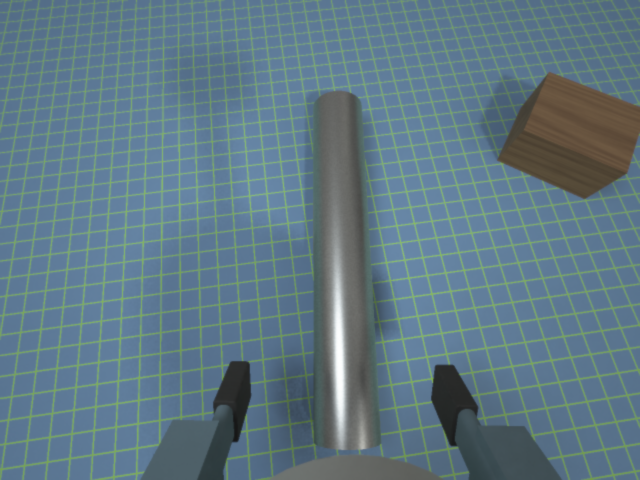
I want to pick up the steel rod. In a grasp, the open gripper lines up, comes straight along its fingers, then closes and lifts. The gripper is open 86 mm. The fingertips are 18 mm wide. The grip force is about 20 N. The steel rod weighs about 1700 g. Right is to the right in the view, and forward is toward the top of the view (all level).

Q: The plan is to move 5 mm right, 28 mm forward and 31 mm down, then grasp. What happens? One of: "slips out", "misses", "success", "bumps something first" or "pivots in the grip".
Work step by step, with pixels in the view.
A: Open fingertips: [272, 325] and [419, 327]
Their height above the table: 18 mm
Way in: clear.
The fingers overlap it by 27 mm from their tips.
Width at the pads: 35 mm
Once gripped, the pads press on it head-on.
Weight: about 1700 g
Center of mass: [341, 248]
That's more twist than the pads can resist.
Answer: pivots in the grip
